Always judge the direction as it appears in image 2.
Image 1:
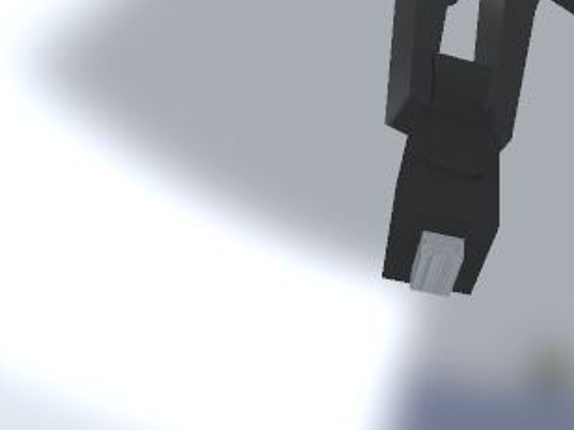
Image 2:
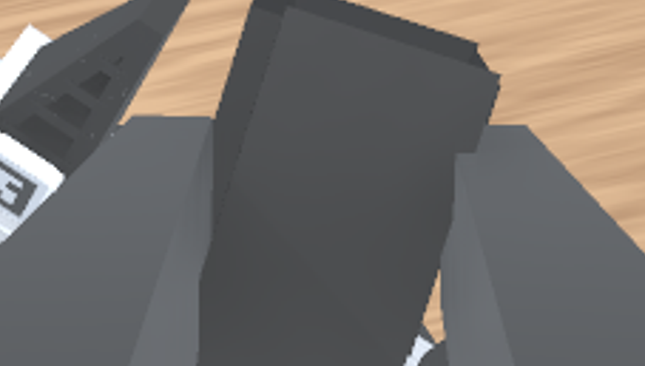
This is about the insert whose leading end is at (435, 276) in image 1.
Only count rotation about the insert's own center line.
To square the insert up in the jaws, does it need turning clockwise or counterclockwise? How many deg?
counterclockwise, 16°
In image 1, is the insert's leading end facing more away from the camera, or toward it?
toward
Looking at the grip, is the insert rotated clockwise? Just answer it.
yes
